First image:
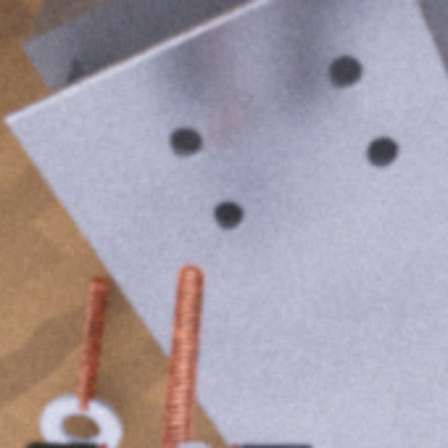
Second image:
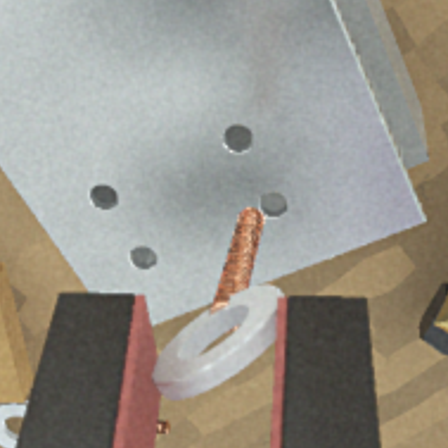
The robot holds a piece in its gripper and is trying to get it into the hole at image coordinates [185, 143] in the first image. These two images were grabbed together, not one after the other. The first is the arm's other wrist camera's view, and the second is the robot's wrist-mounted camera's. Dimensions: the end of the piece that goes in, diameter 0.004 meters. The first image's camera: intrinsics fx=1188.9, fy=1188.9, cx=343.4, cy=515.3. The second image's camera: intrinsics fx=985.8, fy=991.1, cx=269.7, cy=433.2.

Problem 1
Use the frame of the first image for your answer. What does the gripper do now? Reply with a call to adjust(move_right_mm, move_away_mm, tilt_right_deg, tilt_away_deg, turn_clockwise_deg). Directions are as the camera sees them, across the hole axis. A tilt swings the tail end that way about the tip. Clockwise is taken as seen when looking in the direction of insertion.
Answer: adjust(-4.6, -8.3, -4, -10, 0)
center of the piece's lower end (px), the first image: [191, 273]
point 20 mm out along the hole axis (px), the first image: [169, 214]
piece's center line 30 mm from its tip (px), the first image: [176, 442]
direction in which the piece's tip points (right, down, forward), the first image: [-0.01, -0.82, 0.57]
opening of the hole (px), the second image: [273, 205]
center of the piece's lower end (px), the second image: [251, 219]
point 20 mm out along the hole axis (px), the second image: [267, 271]
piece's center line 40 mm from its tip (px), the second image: [219, 338]
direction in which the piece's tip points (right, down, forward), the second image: [0.08, -0.52, 0.85]
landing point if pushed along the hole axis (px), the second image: [258, 155]
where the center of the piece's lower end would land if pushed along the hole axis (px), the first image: [206, 199]
